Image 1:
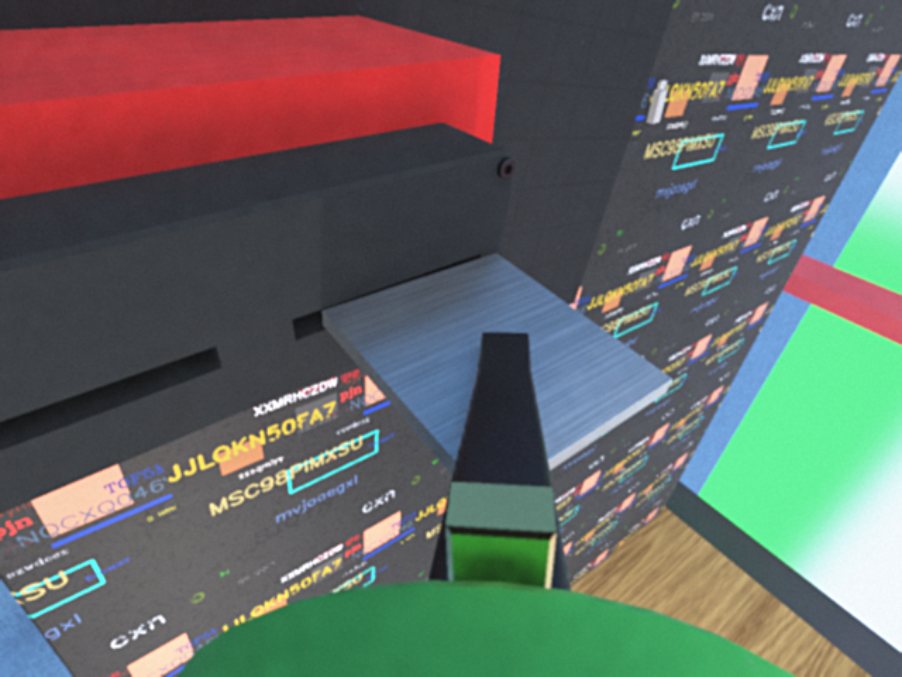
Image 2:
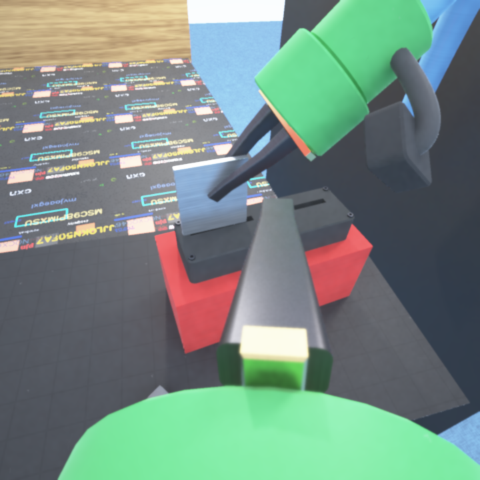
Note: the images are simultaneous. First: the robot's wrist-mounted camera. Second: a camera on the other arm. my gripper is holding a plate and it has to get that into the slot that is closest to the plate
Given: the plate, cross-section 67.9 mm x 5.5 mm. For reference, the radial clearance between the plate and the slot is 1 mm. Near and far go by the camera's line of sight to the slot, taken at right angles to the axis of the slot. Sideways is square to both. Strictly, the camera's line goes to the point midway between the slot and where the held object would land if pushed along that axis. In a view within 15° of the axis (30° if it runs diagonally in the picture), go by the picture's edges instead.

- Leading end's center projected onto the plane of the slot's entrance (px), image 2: (214,227)
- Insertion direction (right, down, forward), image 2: [-0.04, 0.70, 0.71]
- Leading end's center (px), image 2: (214,226)
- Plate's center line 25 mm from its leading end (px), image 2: (213,207)
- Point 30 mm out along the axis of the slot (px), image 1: (454,341)
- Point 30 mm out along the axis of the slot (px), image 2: (221,202)
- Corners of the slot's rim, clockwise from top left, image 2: (188,230), (251,215), (254,220), (190,235)
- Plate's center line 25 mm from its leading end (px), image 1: (465,327)
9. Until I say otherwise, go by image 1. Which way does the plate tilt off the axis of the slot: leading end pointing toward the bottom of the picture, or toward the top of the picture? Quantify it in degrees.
Up, 2 degrees
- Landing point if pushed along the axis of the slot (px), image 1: (416,285)
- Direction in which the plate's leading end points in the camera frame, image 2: [-0.02, 0.74, 0.67]
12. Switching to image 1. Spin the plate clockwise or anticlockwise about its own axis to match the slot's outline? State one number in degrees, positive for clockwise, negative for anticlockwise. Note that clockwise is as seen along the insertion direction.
-1
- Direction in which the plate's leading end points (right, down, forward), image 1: [-0.61, -0.56, 0.56]
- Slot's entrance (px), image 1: (396,293)
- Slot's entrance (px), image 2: (221,225)
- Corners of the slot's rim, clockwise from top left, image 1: (291,319), (480,253), (479,272), (295,340)
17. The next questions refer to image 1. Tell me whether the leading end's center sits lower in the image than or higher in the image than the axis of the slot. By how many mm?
Higher, 6.1 mm
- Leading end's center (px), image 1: (417,285)
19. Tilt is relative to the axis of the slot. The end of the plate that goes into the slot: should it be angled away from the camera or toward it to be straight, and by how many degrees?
Away from the camera, 3°
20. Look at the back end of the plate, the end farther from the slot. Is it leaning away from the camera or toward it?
Away
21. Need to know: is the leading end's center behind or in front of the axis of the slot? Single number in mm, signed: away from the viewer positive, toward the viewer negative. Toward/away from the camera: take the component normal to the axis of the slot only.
+4.9
